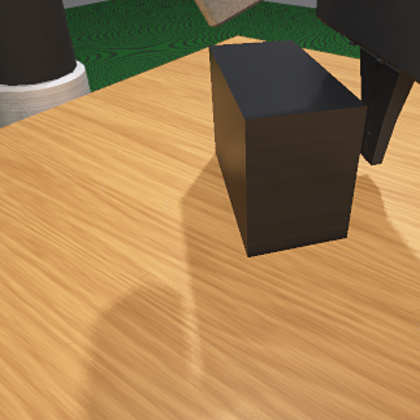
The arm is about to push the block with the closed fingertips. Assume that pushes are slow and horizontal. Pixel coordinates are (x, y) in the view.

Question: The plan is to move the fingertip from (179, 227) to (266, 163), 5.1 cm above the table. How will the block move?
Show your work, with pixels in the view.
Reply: In the view, it goes mostly right.
The center of mass is at (272, 134). Projected to the push's height, it's at (273, 120).
The push's line passes below the center of mass.
Pushing right, below the center of mass, turns it counterclockwise.
Answer: It slides, and turns counterclockwise by about 15° (seen from above).
